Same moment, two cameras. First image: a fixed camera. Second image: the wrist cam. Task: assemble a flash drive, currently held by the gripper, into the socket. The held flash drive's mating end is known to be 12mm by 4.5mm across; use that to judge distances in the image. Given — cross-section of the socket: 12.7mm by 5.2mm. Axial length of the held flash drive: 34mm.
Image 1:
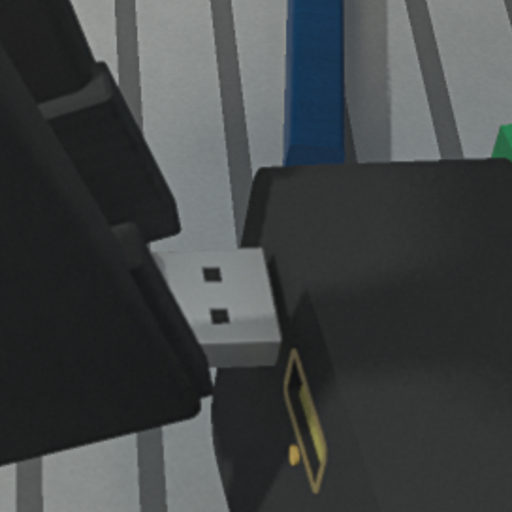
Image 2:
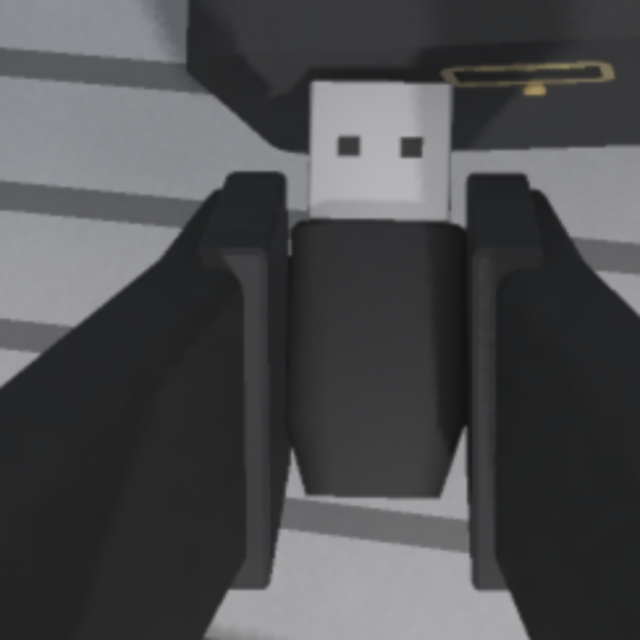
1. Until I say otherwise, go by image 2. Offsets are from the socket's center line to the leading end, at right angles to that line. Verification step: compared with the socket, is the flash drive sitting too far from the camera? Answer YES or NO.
NO
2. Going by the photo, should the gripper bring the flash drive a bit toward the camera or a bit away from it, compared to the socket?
A bit away from the camera, 2 mm.
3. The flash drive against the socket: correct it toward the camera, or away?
away
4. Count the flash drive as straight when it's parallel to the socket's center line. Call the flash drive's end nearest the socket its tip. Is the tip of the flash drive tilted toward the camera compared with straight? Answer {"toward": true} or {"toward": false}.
{"toward": true}
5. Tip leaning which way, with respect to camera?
Toward the camera.
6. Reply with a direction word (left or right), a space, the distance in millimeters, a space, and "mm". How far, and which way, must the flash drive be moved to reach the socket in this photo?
right 13 mm
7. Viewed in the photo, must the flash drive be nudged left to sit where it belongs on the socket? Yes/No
No
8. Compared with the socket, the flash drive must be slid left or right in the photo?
Right
